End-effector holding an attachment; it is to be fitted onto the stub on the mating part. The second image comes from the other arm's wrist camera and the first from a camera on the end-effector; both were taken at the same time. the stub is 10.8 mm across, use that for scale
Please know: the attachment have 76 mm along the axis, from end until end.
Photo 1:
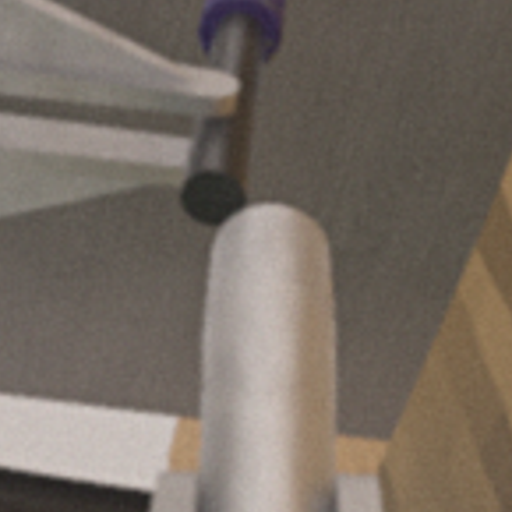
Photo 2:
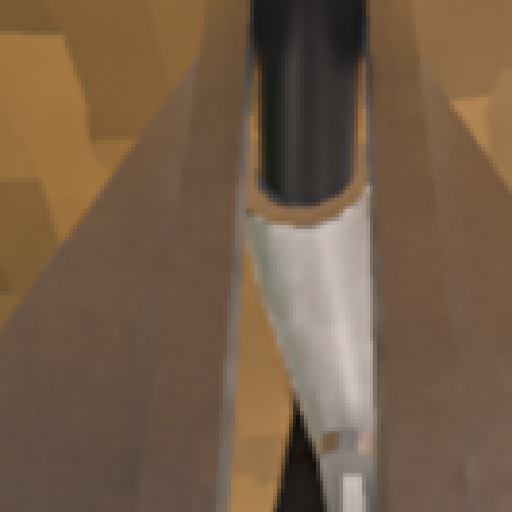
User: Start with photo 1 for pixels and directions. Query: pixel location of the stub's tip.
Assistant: x=212, y=198

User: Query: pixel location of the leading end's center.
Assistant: x=270, y=256

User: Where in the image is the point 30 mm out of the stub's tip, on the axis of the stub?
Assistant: x=193, y=317

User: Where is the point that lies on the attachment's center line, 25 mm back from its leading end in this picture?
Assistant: x=269, y=349

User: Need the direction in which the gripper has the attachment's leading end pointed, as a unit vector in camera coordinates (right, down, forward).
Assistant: [0.02, -0.54, 0.84]

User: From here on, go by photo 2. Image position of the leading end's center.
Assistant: x=302, y=171

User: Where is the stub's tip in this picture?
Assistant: x=307, y=165

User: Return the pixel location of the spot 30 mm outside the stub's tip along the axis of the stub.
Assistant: x=305, y=318

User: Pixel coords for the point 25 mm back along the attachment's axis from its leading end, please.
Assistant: x=323, y=285

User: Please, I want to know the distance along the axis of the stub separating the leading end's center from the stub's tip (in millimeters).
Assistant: 12.4

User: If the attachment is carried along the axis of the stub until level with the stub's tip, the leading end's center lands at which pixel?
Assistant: x=302, y=100

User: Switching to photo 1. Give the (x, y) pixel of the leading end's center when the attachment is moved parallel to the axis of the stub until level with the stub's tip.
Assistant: x=274, y=211

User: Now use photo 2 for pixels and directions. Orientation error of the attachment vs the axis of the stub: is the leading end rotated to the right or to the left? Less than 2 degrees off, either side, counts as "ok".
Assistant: left

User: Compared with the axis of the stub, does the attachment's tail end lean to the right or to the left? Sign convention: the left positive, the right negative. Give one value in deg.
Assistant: -7

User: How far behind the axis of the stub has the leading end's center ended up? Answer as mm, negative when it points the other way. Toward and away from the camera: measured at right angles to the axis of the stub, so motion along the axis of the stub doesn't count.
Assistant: +10.0

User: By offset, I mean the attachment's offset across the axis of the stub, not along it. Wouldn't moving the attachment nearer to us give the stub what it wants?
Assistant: Yes

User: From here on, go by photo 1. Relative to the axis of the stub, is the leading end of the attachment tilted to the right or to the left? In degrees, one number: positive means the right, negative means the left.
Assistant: -1
